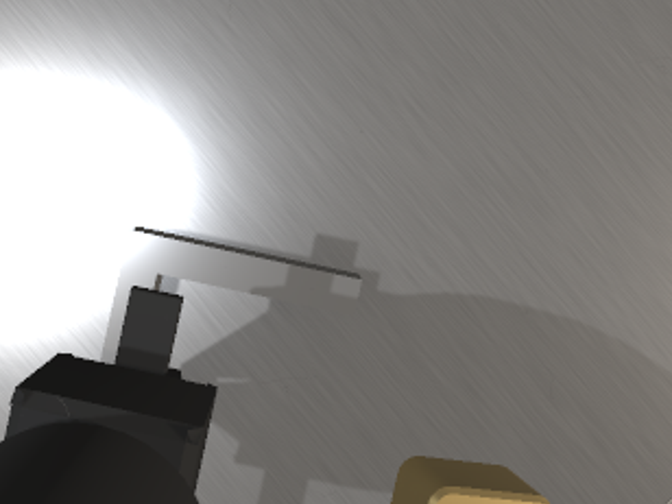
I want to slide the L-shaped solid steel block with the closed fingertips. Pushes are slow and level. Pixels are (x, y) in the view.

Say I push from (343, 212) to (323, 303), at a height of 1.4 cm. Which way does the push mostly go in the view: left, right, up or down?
down

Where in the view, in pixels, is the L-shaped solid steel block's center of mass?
(200, 293)

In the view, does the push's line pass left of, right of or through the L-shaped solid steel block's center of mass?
Right of it

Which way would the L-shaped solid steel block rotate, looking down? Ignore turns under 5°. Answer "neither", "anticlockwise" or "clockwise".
clockwise
